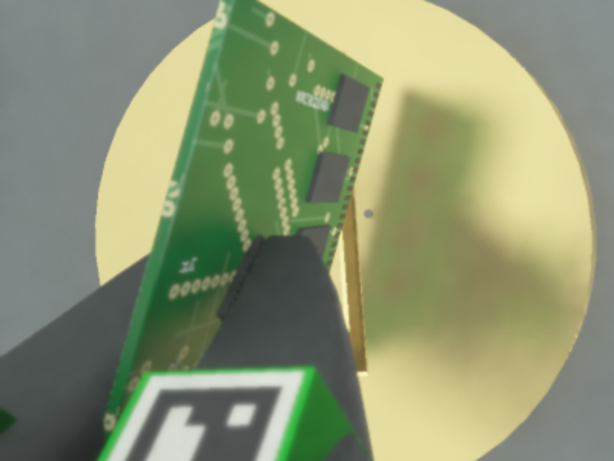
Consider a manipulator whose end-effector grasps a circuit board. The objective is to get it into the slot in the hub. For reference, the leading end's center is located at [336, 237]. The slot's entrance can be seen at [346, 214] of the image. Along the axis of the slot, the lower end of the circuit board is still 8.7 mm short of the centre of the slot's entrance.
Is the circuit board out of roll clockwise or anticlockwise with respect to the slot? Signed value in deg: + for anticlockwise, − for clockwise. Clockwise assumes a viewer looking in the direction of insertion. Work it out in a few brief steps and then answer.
Across its leading end, its midline runs from [293, 390] to [378, 83]
Matched to the slot, that would run from [346, 394] to [325, 77]
So it's rolled about 19° clockwise
=> -19
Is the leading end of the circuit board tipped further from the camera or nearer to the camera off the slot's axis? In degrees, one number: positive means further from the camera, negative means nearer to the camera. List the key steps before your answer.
If it were straight, the circuit board would be seen about 27° from end-on
It's seen about 19° from end-on
Its back end leans 27 - 19 = 8° nearer to the camera, so its leading end points further from the camera
=> +8
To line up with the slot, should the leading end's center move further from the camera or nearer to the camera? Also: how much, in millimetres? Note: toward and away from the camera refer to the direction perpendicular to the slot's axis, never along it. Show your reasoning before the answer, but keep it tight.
Leading end at [336, 237], slot at [346, 214]
Gap along the axis ≈ 8.7 mm
Pushed straight in, it lands at [355, 234]
Its miss has a component of 5.3 px nearer to the camera
Scale that way ≈ 4.33 px/mm
Offset = 5.3 / 4.33 = 1.2 mm
=> further, 1.2 mm
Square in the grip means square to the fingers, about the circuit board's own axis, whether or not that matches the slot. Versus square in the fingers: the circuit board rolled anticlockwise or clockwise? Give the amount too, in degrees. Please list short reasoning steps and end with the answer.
Across its leading end, its midline runs from [293, 390] to [378, 83]
Square in the fingers, that would run from [342, 395] to [329, 77]
So it's rolled about 17° clockwise
=> clockwise, 17°
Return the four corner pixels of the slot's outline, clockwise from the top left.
[327, 54], [342, 53], [365, 372], [351, 373]
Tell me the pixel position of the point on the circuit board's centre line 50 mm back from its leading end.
[204, 261]
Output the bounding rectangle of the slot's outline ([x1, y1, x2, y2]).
[327, 53, 365, 373]
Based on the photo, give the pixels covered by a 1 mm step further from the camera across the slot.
4.3
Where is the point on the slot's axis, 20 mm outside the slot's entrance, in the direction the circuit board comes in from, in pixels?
[297, 220]
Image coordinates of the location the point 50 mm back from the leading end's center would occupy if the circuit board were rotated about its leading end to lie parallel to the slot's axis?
[153, 268]
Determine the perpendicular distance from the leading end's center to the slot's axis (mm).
4.6 mm
